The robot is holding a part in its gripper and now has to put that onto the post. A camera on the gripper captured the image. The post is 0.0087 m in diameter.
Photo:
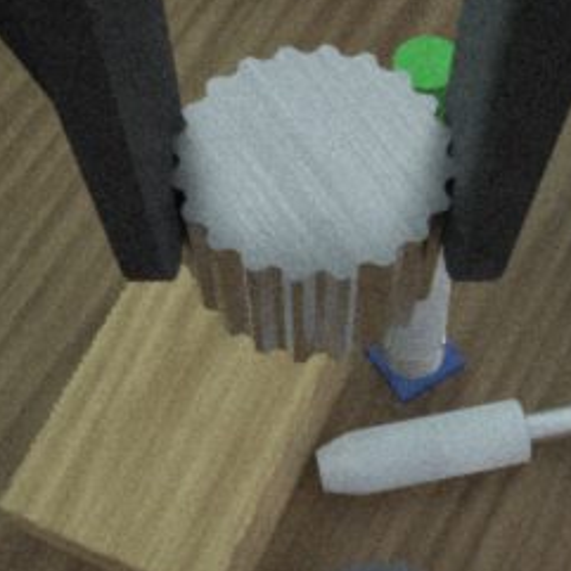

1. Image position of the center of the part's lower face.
[313, 251]
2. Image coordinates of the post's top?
[426, 61]
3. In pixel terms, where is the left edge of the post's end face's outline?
[393, 63]
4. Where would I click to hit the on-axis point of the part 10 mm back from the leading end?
[313, 199]
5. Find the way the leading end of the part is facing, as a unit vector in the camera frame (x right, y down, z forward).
[0.00, 0.39, 0.92]
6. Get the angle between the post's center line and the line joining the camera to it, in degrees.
44
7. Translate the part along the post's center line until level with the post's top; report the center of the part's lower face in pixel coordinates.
[314, 258]
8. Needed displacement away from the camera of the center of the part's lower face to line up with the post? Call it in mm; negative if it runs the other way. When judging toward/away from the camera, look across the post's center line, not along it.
28.9
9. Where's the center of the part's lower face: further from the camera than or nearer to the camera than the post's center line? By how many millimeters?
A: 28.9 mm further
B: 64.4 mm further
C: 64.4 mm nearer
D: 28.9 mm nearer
D
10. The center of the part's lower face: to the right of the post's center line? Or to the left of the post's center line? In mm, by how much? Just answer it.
14.6 mm left
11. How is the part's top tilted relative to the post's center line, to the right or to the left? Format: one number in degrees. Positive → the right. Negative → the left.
5
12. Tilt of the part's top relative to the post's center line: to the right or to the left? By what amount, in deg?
5 degrees right
